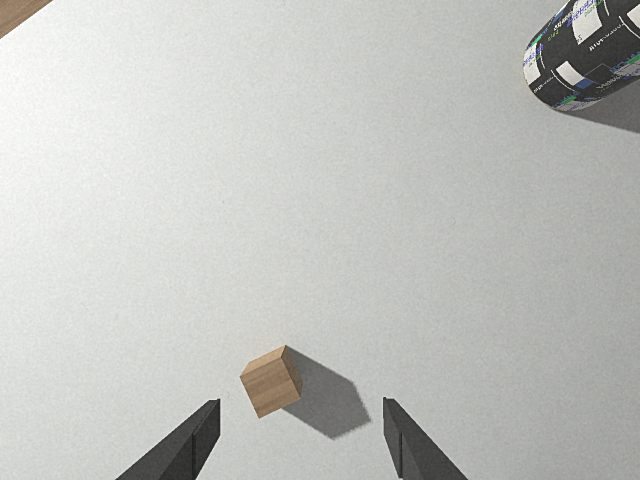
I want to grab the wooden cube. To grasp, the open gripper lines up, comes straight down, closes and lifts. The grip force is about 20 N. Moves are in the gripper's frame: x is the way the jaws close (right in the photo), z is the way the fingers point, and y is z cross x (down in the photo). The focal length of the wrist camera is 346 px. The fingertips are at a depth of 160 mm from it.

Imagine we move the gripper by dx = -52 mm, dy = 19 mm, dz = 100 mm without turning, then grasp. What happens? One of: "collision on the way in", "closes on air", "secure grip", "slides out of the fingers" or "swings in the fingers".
collision on the way in

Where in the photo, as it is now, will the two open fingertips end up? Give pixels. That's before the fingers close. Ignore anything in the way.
(190, 379) and (290, 378)

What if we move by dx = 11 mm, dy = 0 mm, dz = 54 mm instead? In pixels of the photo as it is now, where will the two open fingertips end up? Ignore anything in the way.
(263, 375) and (384, 374)

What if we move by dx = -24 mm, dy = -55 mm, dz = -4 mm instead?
(165, 299) and (329, 297)

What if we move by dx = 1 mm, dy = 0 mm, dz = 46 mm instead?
(244, 379) and (370, 378)

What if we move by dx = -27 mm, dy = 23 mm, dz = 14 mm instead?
(176, 449) and (325, 448)
